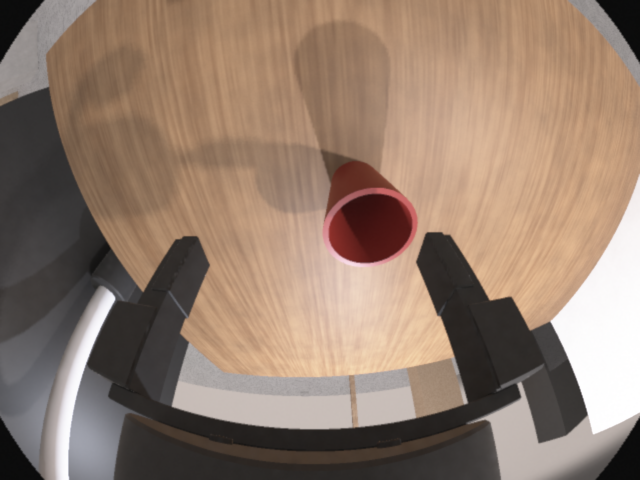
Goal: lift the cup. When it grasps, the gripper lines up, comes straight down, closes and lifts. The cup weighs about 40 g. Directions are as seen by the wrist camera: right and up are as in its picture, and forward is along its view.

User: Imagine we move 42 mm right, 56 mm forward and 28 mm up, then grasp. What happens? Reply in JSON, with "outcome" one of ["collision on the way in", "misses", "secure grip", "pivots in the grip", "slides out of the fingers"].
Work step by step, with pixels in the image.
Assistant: Open fingertips: (301, 206) and (437, 207)
Their height above the table: 49 mm
Way in: clear.
The fingers overlap it by 24 mm from their tips.
Width at the pads: 61 mm
Once gripped, the pads press on it head-on.
Weight: about 40 g
Center of mass: (361, 202), 6 mm horizontally from the middle of where it's gripped
The pads can hold that.
Answer: {"outcome": "secure grip"}
